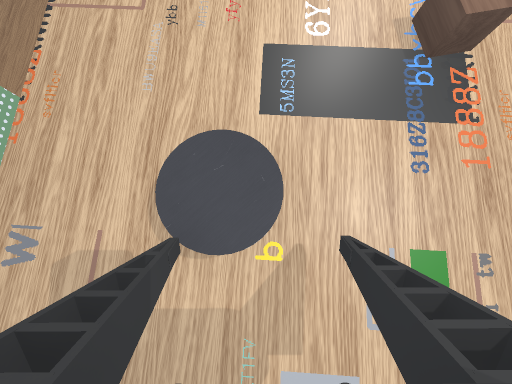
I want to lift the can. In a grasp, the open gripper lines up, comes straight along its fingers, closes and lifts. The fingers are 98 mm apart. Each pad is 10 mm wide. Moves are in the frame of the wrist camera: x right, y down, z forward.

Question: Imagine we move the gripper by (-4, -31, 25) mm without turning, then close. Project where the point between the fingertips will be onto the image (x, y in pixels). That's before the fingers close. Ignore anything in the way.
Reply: (253, 193)

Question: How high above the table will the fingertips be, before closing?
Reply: 21 mm

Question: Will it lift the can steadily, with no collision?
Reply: No
